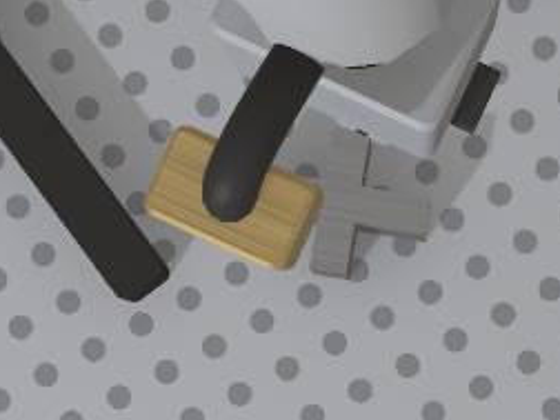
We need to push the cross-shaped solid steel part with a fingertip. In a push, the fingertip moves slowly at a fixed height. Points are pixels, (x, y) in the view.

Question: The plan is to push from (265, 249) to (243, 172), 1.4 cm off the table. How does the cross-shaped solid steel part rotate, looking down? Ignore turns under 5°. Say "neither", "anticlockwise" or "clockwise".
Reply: clockwise
